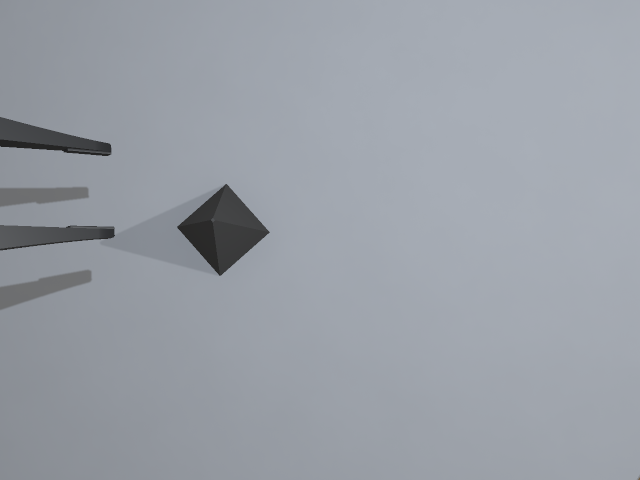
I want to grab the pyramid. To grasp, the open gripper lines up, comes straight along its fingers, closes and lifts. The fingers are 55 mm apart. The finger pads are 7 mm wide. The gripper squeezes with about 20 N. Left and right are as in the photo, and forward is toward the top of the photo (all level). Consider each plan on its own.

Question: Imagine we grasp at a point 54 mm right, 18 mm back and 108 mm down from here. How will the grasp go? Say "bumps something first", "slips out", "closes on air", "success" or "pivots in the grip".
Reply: slips out

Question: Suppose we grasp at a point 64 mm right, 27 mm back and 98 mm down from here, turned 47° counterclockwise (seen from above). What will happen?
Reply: It's held firmly, and lifts cleanly.

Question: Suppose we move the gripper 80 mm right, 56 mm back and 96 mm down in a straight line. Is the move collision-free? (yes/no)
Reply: no
